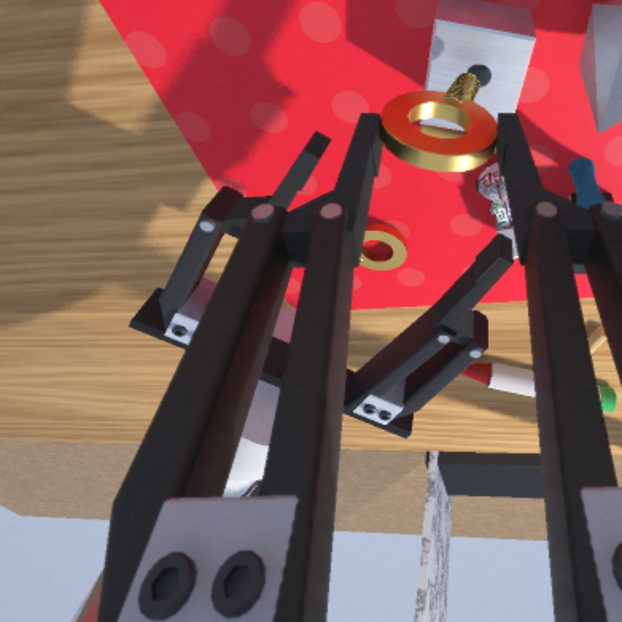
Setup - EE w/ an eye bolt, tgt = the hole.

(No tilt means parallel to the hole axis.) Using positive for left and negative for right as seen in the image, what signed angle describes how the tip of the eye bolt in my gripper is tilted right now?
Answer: -13°
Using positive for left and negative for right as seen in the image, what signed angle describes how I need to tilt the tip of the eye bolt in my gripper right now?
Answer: 13°
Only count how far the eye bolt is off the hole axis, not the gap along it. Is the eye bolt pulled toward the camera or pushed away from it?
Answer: pulled
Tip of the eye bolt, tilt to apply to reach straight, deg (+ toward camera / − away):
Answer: 3°
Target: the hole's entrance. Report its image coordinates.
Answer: (478, 75)
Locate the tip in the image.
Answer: (468, 84)
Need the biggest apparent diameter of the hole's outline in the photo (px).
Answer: 26
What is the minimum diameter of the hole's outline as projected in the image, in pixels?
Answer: 23
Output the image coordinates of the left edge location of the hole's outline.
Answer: (465, 75)
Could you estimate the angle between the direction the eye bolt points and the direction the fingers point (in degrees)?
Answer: 19
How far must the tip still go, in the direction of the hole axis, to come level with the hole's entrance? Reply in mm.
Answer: 11.2 mm
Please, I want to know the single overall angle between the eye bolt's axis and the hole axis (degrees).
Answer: 14
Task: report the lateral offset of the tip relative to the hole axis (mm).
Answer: 4.4
